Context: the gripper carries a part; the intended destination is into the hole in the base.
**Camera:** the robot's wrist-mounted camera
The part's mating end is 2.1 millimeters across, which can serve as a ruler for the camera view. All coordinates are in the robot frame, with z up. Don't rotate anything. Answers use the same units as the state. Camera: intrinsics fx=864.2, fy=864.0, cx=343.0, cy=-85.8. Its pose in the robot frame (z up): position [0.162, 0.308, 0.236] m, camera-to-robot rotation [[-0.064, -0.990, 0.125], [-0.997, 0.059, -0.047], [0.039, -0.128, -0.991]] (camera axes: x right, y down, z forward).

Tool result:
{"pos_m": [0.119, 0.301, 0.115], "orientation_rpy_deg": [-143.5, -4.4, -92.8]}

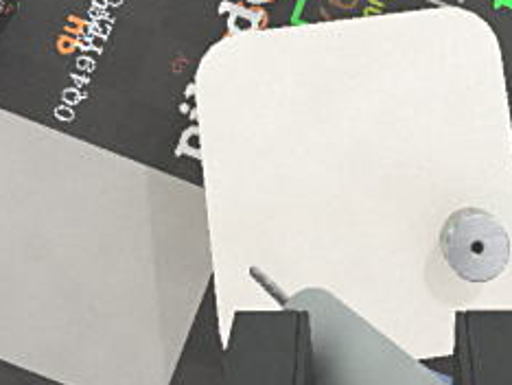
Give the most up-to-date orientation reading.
[-143.5, -4.4, -92.8]
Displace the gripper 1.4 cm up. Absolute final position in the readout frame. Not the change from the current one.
[0.119, 0.301, 0.129]
